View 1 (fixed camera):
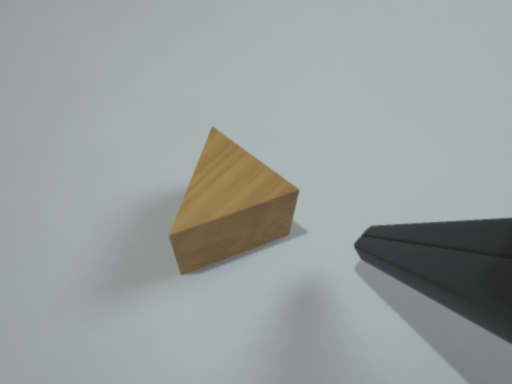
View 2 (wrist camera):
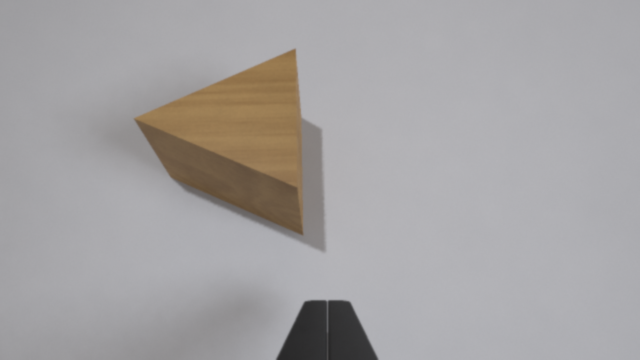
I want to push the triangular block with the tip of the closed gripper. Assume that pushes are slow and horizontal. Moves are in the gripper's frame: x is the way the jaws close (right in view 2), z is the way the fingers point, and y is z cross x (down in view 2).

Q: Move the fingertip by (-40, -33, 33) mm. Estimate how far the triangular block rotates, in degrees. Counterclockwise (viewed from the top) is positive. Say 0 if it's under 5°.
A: -16

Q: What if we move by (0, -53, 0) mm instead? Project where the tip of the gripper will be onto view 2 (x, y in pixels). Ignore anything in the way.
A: (327, 98)
